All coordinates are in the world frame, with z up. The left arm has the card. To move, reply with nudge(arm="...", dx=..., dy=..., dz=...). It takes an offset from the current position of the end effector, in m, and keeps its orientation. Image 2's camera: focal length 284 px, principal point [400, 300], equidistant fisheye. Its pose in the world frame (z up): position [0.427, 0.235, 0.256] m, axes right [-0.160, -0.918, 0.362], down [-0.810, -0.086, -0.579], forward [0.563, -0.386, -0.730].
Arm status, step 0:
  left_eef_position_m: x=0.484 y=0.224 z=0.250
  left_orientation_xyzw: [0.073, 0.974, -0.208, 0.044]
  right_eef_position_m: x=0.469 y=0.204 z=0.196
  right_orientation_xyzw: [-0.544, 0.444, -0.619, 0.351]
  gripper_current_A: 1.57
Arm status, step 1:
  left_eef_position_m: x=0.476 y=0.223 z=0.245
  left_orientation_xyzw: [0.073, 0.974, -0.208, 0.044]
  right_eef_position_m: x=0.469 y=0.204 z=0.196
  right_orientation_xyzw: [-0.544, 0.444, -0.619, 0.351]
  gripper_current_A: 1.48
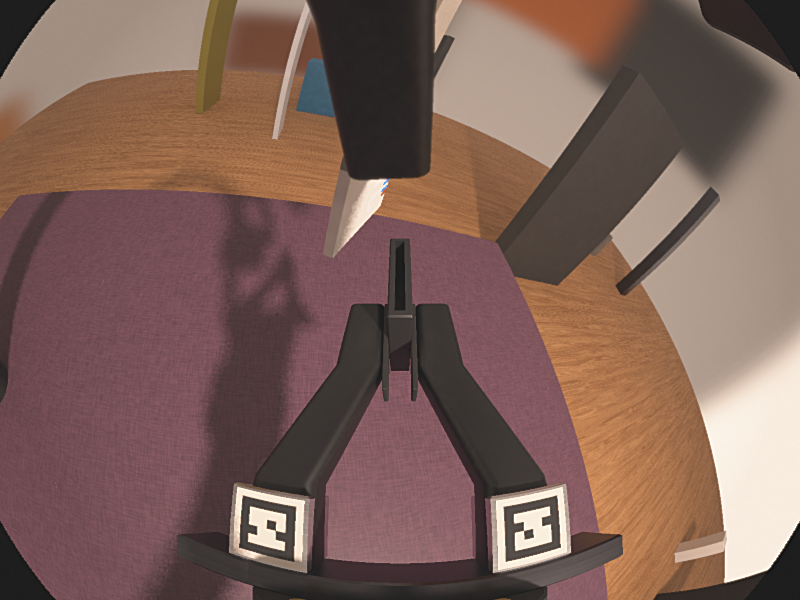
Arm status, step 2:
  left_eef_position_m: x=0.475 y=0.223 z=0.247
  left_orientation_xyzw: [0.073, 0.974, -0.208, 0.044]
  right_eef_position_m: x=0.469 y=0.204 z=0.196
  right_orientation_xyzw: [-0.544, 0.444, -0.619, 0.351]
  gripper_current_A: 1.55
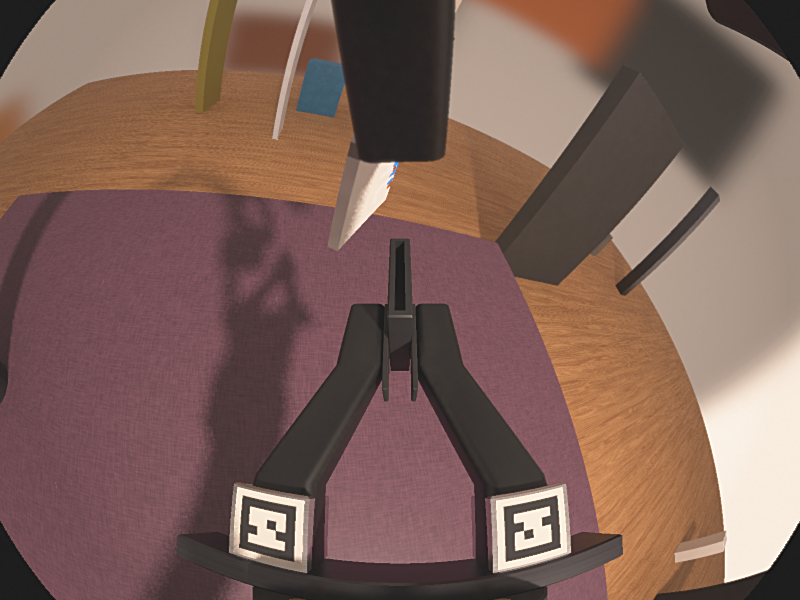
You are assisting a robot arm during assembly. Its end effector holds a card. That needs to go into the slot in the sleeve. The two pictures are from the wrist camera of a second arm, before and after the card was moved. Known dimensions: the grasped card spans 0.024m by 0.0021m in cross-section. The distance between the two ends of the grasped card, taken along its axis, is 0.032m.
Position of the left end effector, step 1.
x=0.476 y=0.223 z=0.245
